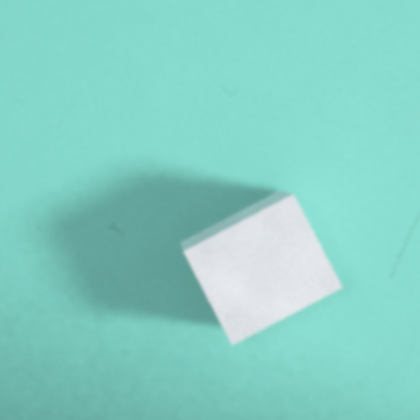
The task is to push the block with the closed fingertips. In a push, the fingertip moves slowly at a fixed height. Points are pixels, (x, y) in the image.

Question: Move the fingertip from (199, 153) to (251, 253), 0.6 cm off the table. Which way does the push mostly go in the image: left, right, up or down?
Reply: down

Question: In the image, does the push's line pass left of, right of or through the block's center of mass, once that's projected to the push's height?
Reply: Through it

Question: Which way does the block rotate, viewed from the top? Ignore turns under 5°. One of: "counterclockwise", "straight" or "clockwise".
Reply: straight
